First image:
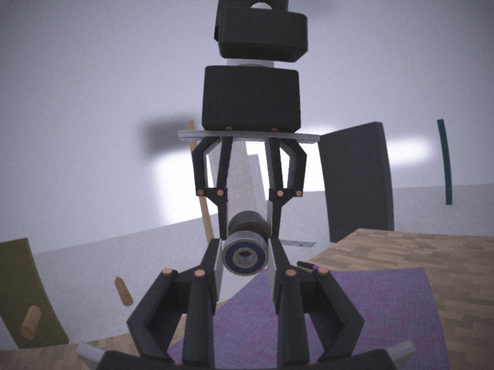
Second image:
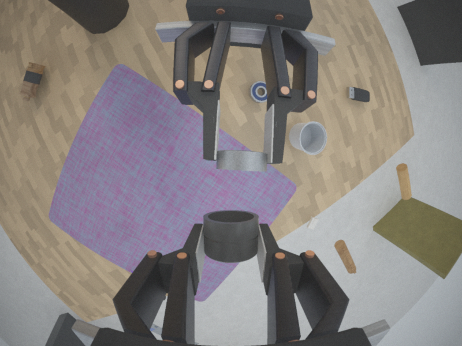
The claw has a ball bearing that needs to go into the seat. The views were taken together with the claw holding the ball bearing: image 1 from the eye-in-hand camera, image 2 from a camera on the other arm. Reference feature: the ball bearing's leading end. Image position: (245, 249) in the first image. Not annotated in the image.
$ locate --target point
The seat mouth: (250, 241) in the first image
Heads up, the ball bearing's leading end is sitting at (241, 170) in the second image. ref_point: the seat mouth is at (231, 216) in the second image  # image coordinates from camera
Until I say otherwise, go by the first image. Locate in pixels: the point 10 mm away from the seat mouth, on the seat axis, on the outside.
(251, 248)
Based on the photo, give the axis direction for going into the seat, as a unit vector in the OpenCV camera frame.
[-0.06, -0.25, 0.97]
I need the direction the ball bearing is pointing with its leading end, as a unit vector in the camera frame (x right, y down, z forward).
[-0.01, -0.25, 0.97]
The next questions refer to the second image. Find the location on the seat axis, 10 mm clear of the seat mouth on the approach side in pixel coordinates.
(231, 200)
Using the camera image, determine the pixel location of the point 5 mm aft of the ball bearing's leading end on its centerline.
(241, 160)
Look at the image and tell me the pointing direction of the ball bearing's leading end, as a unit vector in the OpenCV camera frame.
[-0.06, 1.00, 0.03]
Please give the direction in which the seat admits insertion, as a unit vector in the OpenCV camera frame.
[0.00, 1.00, 0.04]
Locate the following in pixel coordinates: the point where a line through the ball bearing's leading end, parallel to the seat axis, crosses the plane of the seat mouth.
(241, 220)
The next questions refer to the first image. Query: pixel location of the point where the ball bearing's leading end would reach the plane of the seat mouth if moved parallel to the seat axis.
(243, 230)
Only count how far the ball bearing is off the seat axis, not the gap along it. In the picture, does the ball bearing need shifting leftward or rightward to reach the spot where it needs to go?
It needs shifting rightward.
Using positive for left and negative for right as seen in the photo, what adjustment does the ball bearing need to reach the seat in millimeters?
-4 mm
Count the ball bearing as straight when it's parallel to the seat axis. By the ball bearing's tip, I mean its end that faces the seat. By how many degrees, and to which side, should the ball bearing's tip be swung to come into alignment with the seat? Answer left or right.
3 degrees, left
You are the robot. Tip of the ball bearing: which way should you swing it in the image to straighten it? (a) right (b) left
b
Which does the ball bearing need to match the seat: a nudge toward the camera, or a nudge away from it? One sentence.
It needs a nudge away from the camera.
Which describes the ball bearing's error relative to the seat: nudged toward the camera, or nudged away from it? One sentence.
It's nudged toward the camera.
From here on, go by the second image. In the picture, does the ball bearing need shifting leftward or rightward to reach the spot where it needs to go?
It needs shifting leftward.
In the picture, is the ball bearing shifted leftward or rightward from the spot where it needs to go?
It's shifted rightward.
